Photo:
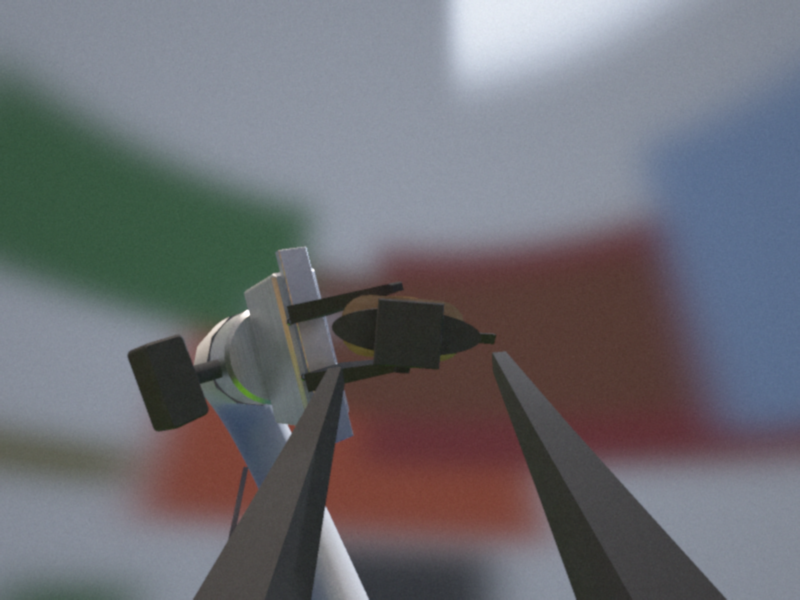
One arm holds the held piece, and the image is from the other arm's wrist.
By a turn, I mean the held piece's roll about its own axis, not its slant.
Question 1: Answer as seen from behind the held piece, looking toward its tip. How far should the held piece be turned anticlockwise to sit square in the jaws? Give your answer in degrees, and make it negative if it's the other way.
-19

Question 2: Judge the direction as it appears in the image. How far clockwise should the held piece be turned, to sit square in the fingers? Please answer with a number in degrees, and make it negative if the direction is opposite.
-19
